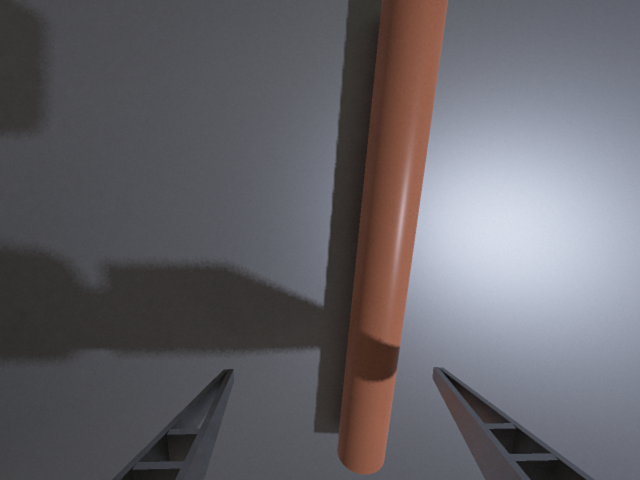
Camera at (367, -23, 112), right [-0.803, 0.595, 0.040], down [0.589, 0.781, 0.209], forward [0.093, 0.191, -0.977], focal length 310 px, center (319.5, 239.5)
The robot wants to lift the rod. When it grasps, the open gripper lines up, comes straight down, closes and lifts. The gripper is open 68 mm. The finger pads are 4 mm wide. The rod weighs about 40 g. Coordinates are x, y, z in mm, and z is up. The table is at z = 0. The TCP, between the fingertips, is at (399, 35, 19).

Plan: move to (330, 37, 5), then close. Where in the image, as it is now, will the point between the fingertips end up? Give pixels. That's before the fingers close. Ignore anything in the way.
(488, 248)

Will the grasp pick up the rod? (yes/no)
no
